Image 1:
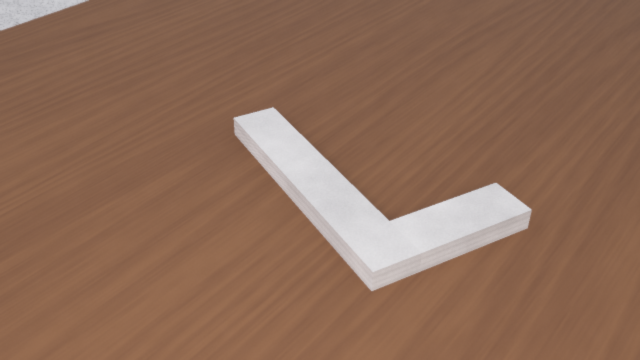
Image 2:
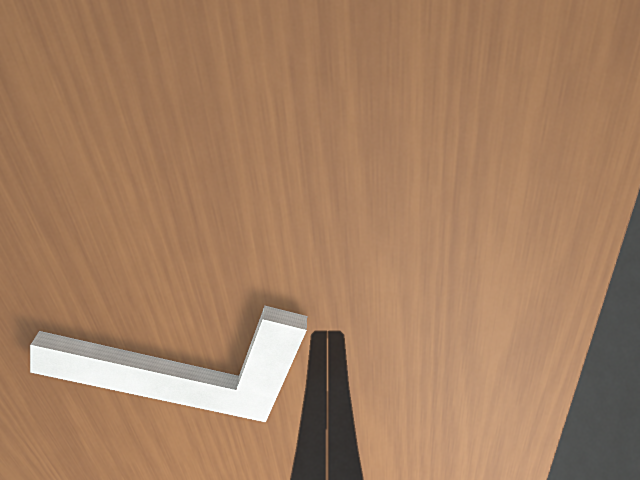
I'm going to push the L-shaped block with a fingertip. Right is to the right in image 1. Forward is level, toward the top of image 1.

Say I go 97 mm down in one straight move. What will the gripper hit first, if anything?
Nothing
